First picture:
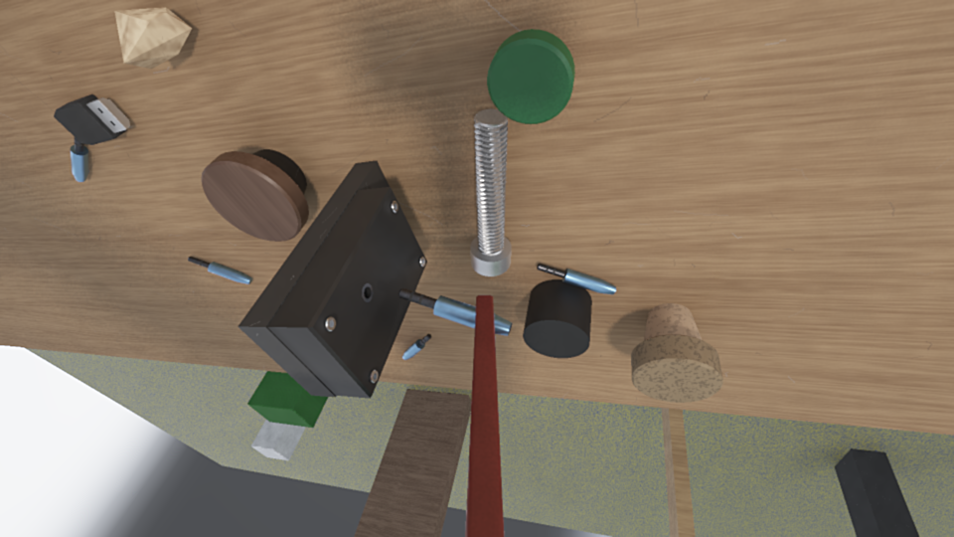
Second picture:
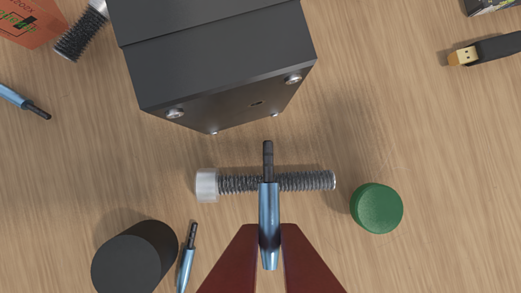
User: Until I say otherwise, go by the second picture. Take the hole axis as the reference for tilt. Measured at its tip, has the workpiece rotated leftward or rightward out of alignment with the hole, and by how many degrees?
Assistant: Rightward, 15°

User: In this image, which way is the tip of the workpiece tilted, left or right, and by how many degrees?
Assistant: Right, 15 degrees

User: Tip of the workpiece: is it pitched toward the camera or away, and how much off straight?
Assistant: Away, 11°

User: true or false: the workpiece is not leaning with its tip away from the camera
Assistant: false

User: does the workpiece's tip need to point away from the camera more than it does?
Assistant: no
